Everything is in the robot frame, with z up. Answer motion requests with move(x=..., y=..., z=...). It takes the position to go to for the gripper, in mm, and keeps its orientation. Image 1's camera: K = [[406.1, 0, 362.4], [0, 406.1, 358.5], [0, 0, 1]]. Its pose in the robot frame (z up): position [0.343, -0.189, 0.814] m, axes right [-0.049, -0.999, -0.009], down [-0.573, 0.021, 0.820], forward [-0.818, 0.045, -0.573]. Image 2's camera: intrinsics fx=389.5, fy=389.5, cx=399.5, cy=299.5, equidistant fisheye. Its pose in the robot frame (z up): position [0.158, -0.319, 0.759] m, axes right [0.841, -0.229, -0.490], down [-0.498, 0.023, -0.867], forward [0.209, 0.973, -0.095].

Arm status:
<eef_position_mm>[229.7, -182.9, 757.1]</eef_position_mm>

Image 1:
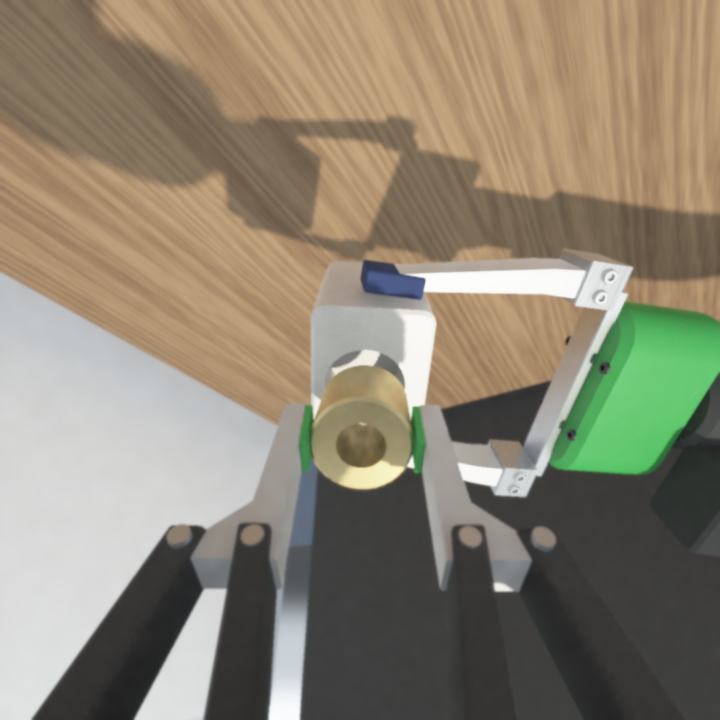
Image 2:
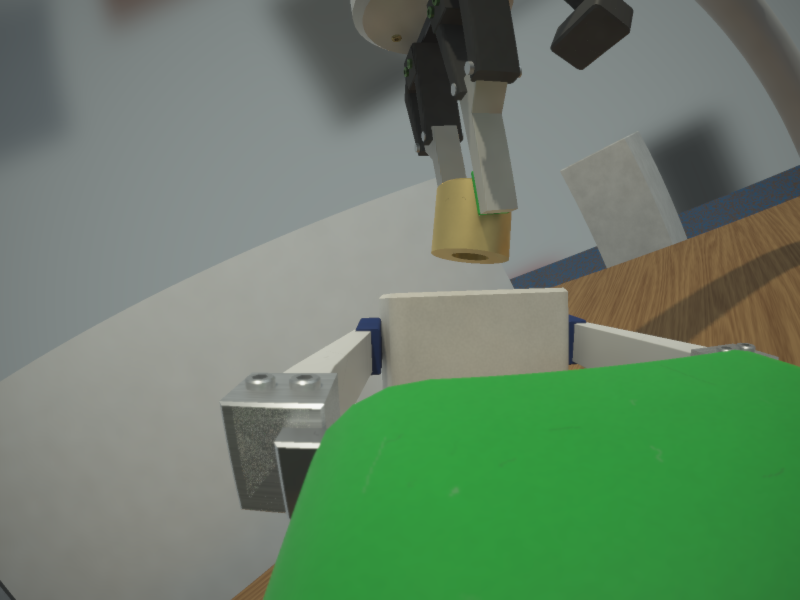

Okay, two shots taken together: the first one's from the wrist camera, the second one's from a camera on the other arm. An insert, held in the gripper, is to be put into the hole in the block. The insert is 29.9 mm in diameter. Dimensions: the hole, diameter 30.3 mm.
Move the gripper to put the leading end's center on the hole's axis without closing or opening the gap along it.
move(x=229.5, y=-182.9, z=757.2)
